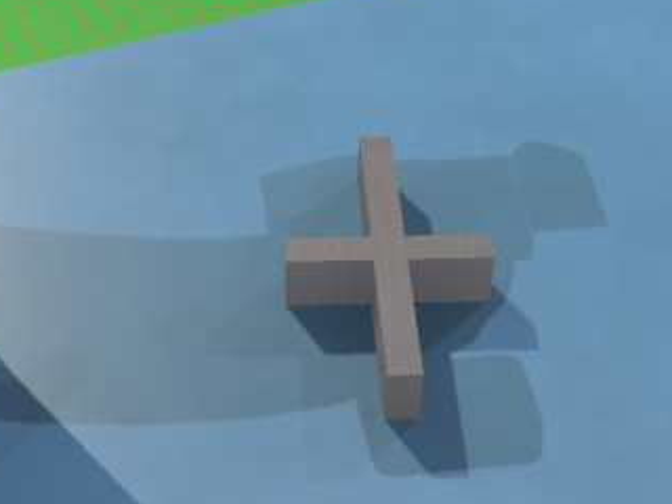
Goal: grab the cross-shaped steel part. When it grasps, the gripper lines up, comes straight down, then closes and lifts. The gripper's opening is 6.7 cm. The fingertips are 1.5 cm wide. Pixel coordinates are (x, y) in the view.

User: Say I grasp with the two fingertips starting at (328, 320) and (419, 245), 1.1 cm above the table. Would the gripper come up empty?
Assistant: No.
